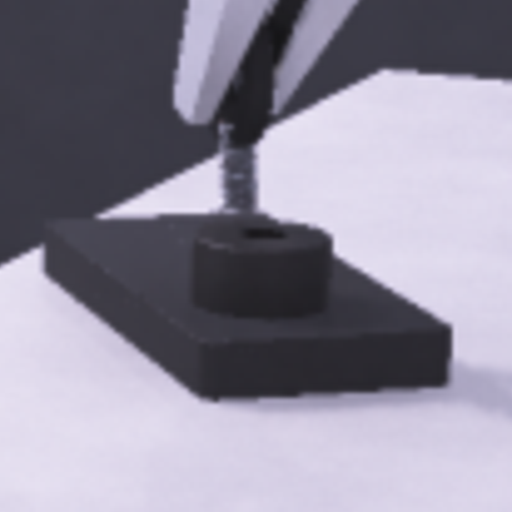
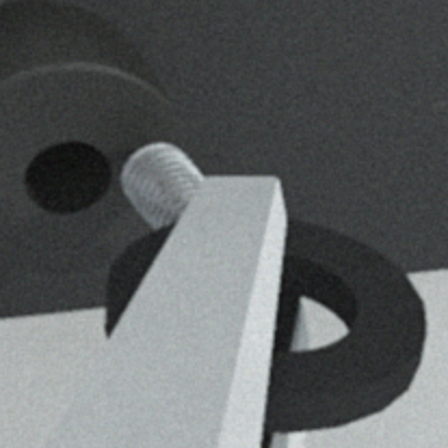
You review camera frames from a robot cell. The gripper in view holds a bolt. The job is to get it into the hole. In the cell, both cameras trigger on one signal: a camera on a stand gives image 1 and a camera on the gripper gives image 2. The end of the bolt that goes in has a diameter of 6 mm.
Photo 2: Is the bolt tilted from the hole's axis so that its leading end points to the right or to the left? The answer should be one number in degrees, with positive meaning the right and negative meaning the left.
-5
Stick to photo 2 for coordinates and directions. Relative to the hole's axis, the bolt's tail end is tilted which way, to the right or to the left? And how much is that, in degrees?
5 degrees right
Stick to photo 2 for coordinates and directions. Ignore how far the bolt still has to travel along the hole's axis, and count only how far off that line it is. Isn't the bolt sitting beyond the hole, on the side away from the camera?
Yes
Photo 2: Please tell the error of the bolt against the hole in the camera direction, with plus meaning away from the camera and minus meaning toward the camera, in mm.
+1.3 mm
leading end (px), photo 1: (239, 209)
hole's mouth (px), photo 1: (263, 234)
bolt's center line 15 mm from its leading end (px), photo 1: (237, 111)
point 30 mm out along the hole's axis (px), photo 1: (271, 37)
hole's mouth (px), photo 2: (68, 178)
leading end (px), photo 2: (154, 172)
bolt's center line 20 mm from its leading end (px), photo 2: (261, 308)
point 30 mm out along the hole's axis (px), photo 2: (190, 409)
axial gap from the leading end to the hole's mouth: 2.5 mm
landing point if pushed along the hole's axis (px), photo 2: (145, 156)
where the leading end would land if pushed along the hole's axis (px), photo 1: (238, 225)
